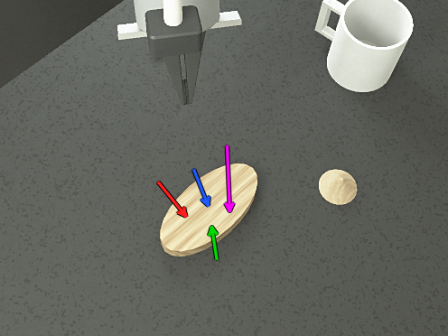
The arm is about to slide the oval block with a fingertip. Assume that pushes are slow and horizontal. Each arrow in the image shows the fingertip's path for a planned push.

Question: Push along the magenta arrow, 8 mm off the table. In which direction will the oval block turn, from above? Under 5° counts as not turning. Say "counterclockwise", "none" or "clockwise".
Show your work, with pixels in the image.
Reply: The push goes from (227, 146) to (229, 210).
In the image, it goes mostly down.
The center of mass is at (209, 208).
The push's line passes right of the center of mass.
Pushing down, right of the center of mass, turns it clockwise.
Answer: clockwise
